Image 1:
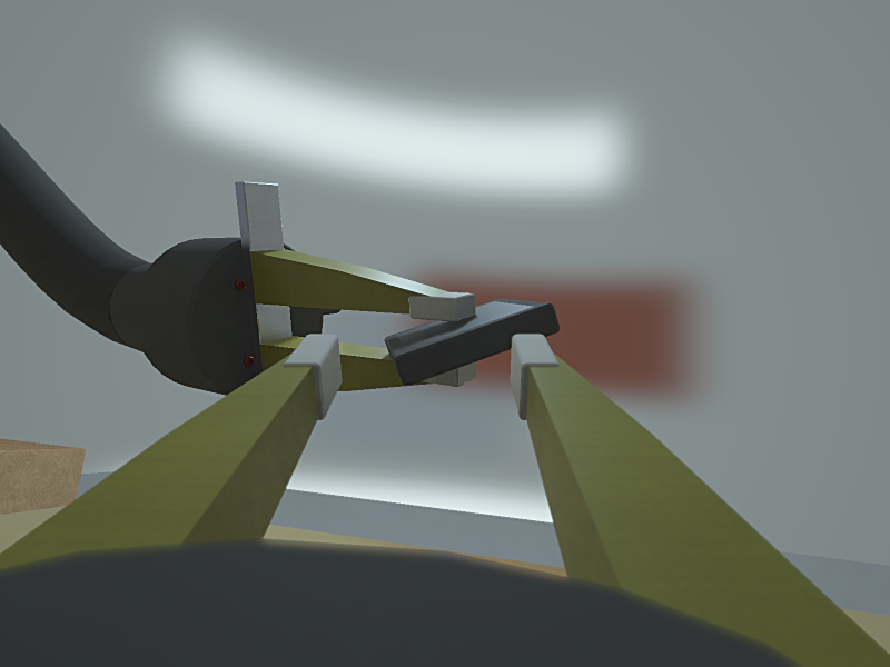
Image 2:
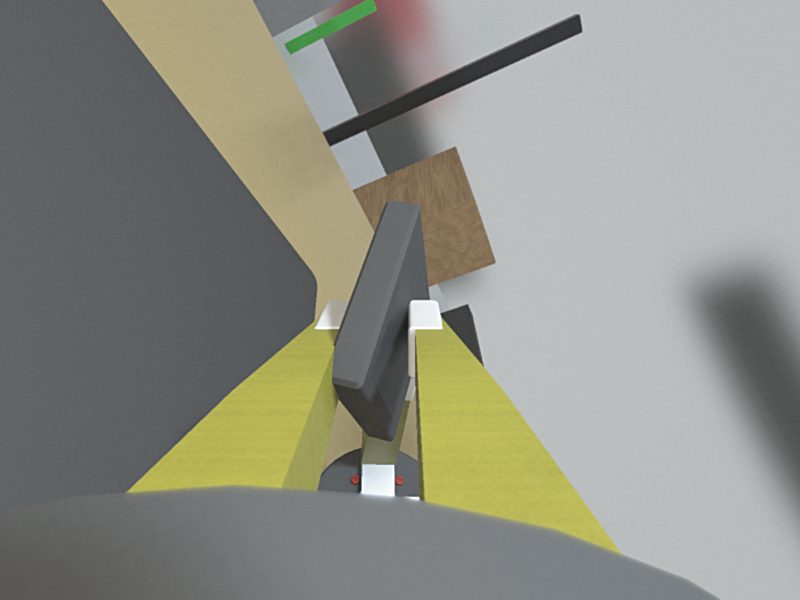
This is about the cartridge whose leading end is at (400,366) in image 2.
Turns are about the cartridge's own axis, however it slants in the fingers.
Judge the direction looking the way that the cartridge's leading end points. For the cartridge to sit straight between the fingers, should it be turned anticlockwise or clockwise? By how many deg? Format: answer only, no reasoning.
15 degrees anticlockwise
